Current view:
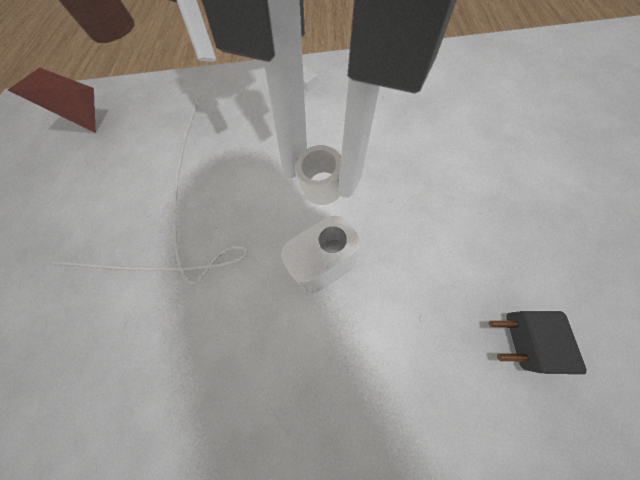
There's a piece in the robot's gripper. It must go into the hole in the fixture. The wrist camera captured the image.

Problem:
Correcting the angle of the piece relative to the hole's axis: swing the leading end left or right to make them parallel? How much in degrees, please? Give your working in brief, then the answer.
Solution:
Leading end at (323,185)
10 mm back along its center line: (320,171)
If it were straight, that would be at (321,169)
The difference has a component of 1.1 px left
At about 2.7 px/mm, that's 1.1 / 2.7 = 0.4 mm
Its tail end leans asin(0.4 / 10) = 2° that way, so its leading end points right
=> 2° left
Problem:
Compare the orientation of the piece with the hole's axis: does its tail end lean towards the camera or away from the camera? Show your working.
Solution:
If it were straight, the piece would be seen about 35° from end-on
It's seen about 30° from end-on
Its tail end leans 35 - 30 = 5° towards the camera, so its leading end points away from the camera
=> towards
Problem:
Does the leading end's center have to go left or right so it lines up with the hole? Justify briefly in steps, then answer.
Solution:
Leading end at (323,185), hole at (332,238)
Gap along the axis ≈ 55.1 mm
Pushed straight in, it lands at (330,236)
Its miss has a component of 2.0 px left
Scale that way ≈ 1.58 px/mm
Offset = 2.0 / 1.58 = 1.3 mm
=> right
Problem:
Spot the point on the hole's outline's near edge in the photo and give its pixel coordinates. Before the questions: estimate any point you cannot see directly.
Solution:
(334,251)
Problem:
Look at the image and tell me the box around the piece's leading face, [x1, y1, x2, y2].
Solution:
[302, 167, 344, 205]
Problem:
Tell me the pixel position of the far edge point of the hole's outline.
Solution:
(330,226)
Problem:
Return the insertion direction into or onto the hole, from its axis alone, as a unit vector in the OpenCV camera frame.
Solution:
[0.09, 0.37, 0.92]
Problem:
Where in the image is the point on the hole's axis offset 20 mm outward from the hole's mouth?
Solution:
(331,225)
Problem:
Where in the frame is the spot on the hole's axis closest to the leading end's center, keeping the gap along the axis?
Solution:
(326,187)
